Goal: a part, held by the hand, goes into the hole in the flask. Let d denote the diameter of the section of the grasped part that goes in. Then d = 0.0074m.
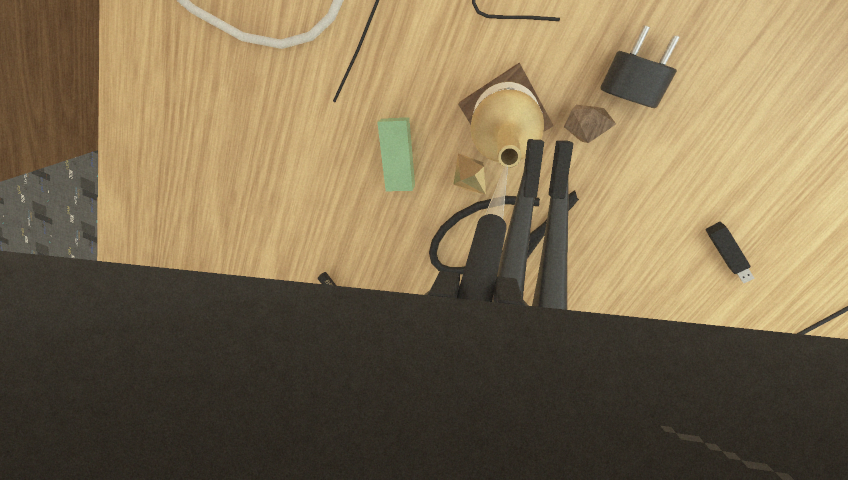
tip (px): (506, 165)
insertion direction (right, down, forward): [0.15, -0.45, 0.88]
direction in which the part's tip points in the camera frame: [0.26, -0.63, 0.73]
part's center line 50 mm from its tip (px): (489, 236)
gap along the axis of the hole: 20.7 mm
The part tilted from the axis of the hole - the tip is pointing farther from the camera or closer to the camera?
closer
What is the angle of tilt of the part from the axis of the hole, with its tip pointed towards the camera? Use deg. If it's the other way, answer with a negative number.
12
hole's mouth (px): (509, 156)
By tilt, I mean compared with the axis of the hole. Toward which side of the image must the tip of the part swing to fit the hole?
Left
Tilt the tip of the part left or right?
Left
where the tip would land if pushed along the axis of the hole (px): (505, 153)
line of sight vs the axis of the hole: 16°
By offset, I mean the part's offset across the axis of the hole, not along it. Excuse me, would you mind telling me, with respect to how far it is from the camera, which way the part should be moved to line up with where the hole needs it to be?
Farther from the camera
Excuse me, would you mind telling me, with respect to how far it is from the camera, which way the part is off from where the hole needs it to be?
Too near the camera
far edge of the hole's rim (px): (510, 164)
